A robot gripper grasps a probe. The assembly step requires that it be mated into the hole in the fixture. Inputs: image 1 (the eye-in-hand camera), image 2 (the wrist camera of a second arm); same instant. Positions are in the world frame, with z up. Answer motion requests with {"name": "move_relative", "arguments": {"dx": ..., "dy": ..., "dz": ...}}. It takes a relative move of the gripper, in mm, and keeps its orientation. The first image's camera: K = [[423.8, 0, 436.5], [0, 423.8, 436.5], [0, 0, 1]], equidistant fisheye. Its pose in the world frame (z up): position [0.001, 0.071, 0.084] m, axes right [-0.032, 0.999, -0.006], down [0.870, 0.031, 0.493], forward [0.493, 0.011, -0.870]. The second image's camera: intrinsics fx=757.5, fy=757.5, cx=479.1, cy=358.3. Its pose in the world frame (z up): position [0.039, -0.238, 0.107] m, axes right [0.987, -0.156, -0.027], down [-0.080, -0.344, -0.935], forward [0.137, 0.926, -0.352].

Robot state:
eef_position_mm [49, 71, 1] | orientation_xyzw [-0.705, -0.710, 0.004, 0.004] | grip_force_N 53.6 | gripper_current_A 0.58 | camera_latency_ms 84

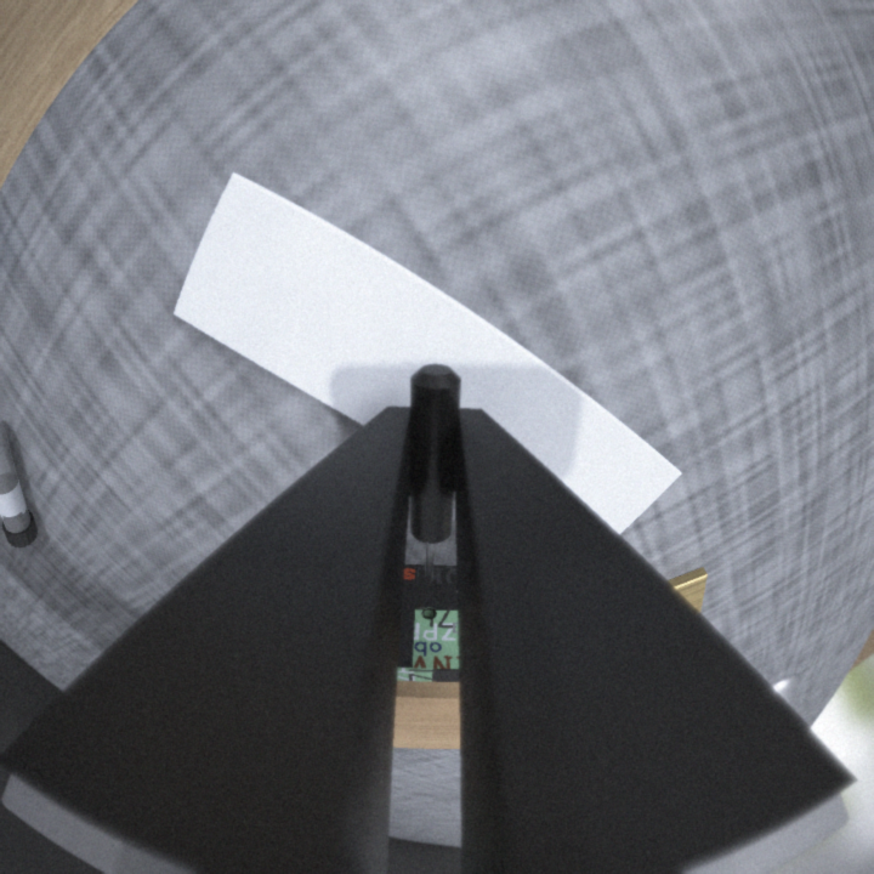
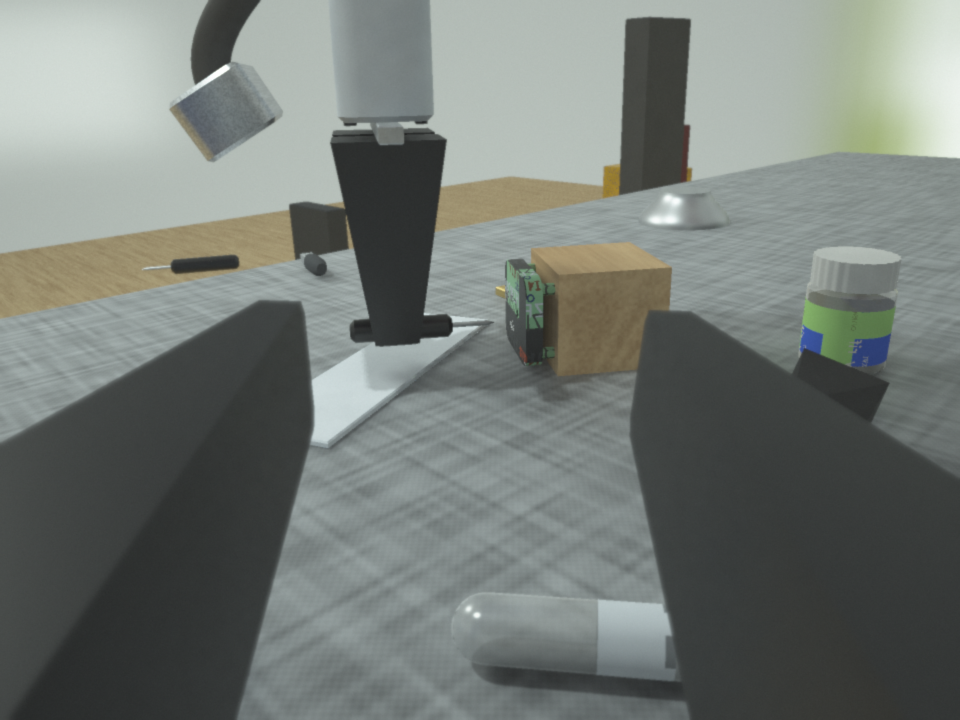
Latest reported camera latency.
84 ms
